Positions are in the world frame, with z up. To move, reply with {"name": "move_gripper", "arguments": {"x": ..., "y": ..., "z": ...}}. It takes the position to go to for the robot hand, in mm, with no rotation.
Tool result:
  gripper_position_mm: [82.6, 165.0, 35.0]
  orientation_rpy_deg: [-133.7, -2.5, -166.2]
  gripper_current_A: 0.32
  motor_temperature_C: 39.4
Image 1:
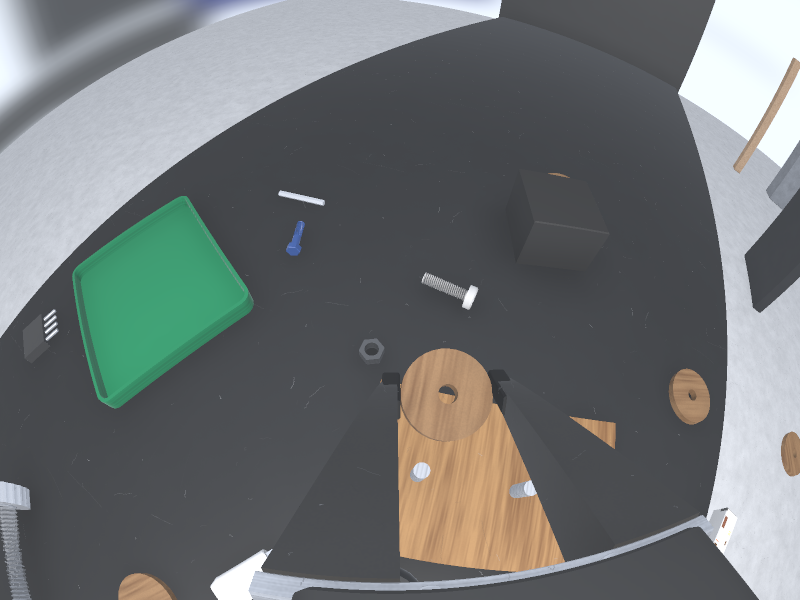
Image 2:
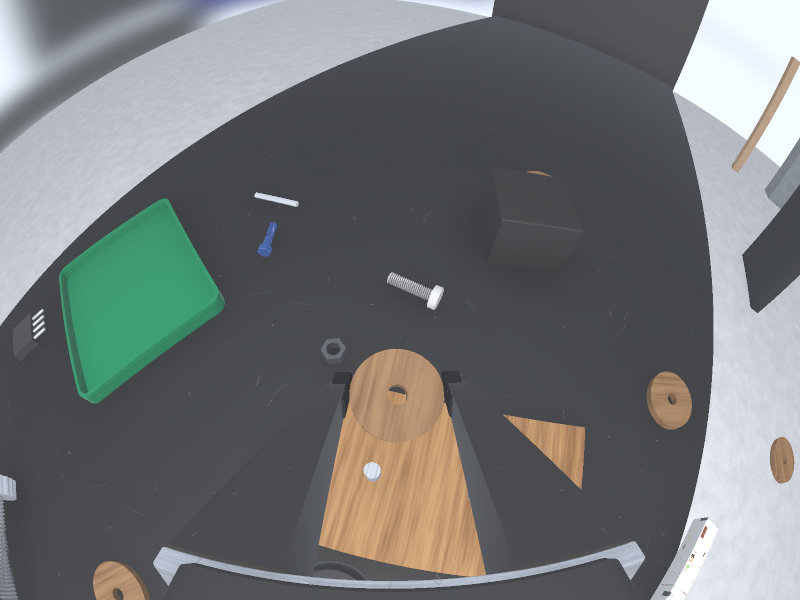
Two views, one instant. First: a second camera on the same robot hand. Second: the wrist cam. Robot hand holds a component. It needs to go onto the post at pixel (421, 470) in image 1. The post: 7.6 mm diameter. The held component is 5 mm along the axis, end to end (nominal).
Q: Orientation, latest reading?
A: [-133.7, -2.5, -166.2]
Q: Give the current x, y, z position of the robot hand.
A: [82.6, 165.0, 35.0]
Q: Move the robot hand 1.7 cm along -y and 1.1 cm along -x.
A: {"name": "move_gripper", "arguments": {"x": 71.6, "y": 148.0, "z": 35.0}}
